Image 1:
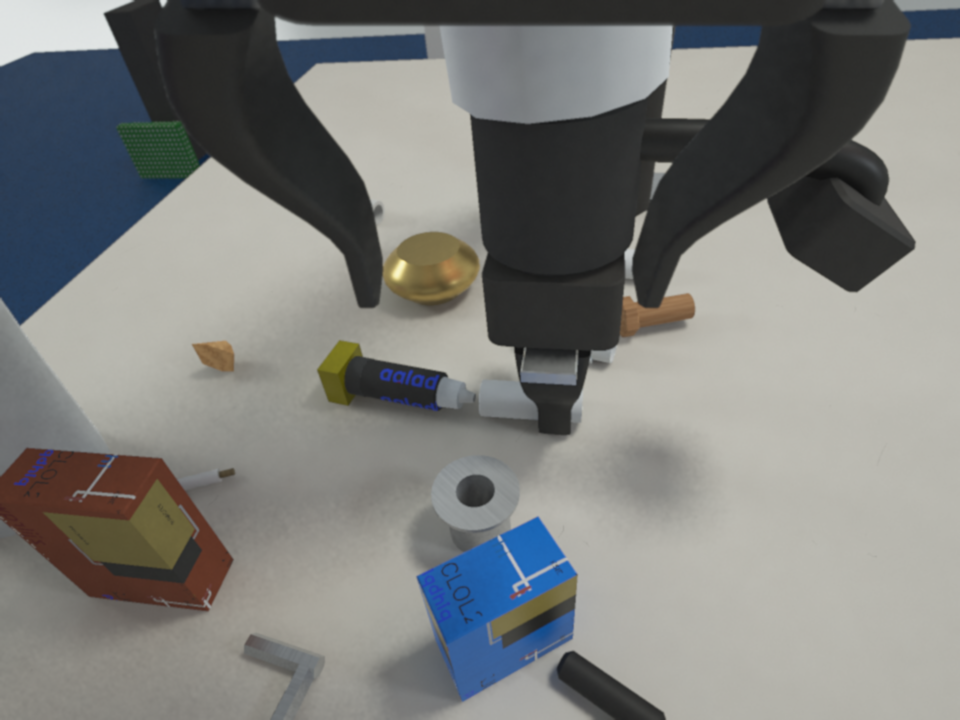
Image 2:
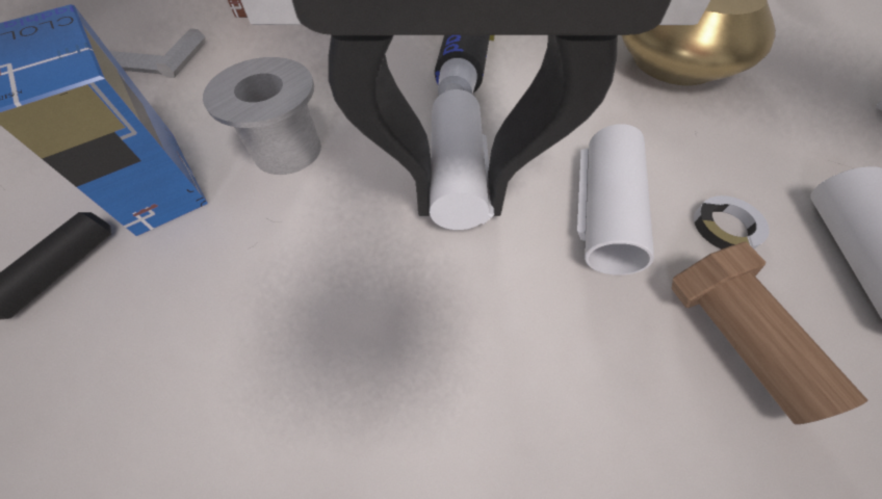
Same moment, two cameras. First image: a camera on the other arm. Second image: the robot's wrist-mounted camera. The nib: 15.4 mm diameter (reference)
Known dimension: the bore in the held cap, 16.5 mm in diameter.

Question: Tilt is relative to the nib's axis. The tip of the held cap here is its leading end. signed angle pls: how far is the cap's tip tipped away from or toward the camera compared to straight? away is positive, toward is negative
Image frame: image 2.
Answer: +2°

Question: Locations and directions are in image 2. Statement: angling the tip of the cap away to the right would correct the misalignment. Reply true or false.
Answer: true

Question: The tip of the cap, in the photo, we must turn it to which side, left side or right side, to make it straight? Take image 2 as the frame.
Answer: right

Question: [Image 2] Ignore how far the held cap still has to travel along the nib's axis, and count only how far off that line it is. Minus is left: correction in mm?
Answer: -1.9 mm

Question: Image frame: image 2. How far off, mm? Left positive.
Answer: -1.9 mm
